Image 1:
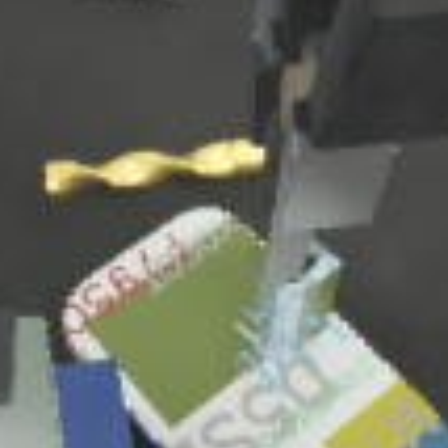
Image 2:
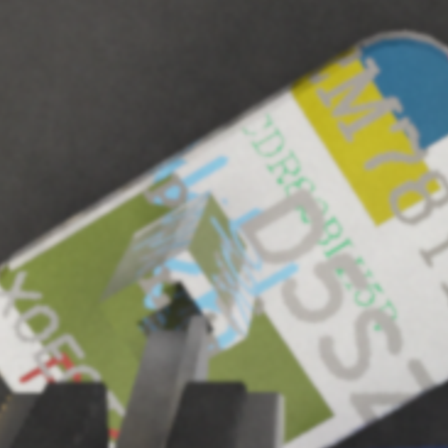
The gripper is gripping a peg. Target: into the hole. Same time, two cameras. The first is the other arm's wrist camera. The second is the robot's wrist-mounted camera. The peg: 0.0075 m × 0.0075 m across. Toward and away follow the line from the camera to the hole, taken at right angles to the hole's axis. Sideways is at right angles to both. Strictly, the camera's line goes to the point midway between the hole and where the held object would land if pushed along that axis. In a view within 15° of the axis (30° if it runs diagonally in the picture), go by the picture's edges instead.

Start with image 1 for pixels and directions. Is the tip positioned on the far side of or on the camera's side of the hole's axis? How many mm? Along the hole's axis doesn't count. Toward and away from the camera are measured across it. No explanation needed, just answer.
Camera's side, 1.8 mm

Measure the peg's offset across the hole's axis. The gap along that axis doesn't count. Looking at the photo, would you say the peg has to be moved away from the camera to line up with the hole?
Yes

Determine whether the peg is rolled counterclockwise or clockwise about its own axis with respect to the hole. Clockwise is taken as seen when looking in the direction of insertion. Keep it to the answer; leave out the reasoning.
Clockwise

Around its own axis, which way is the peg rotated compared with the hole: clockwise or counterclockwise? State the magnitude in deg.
Clockwise, 32°
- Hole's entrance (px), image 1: (292, 259)
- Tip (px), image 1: (278, 263)
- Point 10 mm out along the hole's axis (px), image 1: (296, 233)
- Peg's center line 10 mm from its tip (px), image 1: (284, 239)
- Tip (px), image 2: (179, 343)
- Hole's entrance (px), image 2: (171, 320)
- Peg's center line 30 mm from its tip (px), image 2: (155, 438)
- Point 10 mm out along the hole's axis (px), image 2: (160, 349)
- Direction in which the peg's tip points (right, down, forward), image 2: [-0.05, -0.22, 0.98]
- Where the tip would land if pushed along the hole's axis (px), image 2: (179, 341)
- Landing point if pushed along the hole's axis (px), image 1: (278, 264)
